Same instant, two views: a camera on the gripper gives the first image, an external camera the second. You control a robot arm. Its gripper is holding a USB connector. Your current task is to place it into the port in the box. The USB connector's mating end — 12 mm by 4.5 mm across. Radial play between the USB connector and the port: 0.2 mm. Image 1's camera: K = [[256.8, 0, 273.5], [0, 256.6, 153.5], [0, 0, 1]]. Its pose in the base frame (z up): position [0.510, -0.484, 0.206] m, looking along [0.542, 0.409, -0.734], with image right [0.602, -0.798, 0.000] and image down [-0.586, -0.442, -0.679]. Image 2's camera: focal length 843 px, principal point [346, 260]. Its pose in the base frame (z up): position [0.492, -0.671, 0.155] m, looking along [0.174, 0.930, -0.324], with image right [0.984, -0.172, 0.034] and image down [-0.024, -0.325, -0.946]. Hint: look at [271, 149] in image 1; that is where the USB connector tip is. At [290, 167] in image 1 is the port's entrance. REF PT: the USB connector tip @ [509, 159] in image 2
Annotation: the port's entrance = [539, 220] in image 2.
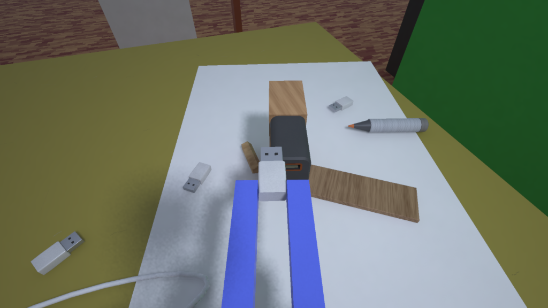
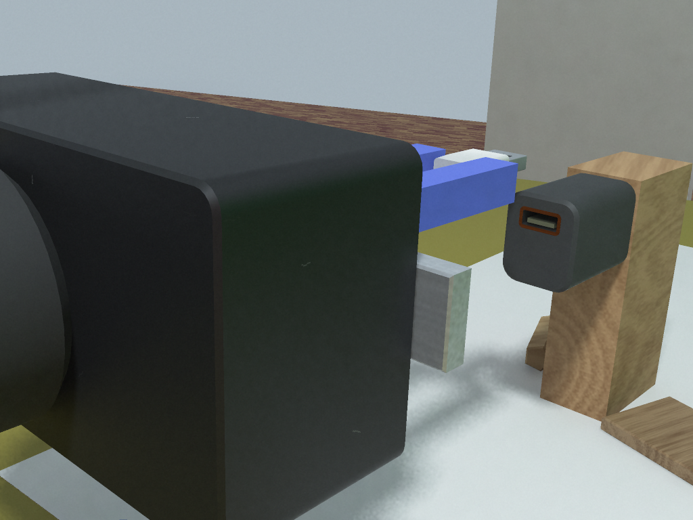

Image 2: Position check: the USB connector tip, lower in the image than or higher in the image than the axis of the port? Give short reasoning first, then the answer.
Tip at [509, 159], port at [539, 220]
Gap along the axis ≈ 1.6 mm
Pushed straight in, it lands at [512, 158]
Its miss has a component of 67.4 px up in the image
Scale that way ≈ 3.17 px/mm
Offset = 67.4 / 3.17 = 21.3 mm
Final answer: higher

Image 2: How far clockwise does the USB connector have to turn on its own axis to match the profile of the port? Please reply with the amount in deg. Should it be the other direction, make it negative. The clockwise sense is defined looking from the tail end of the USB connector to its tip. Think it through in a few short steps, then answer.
Across its tip, its midline runs from [509, 166] to [510, 152]
Matched to the port, that would run from [509, 166] to [510, 152]
So it's rolled about 0°
Final answer: 0

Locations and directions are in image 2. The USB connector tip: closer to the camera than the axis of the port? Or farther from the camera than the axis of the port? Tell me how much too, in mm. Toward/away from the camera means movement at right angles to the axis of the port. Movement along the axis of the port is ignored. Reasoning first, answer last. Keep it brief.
Image 2: tip at [509, 159], port at [539, 220]
Image 1: tip at [271, 149], port at [290, 167]
Let g be the gap along the axis, d the offset away from image 2's camera, and s the offset downward in image 2
s ≈ -21.3 mm
In image 2 it looks 2.0 mm out along the axis: 0.53 g + 0.85 d + 0.06 s = 2.0
In image 1 it looks -10.8 mm out along the axis: 0.77 g + 0.22 d + 0.6 s = -10.8
Solving: g = 1.8 mm, d = 2.7 mm
Final answer: farther, 2.7 mm

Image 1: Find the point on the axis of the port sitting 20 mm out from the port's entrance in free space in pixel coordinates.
[292, 193]

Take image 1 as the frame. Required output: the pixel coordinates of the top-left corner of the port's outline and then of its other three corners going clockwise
[280, 164], [300, 164], [300, 169], [280, 169]

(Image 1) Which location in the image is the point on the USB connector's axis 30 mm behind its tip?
[272, 193]

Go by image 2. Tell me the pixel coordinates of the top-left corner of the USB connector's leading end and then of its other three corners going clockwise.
[494, 149], [527, 155], [525, 169], [492, 163]

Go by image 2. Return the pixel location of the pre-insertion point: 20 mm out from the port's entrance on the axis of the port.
[505, 233]

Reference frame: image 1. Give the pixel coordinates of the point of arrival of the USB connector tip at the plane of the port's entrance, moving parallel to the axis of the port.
[271, 147]
